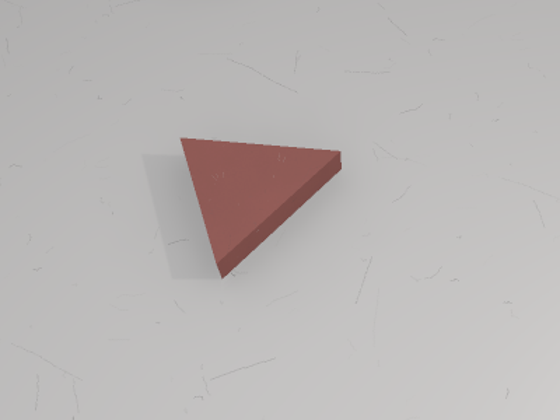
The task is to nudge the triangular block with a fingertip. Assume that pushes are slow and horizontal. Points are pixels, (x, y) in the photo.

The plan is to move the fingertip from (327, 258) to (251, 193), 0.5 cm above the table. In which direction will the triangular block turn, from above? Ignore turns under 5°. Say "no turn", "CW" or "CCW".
no turn
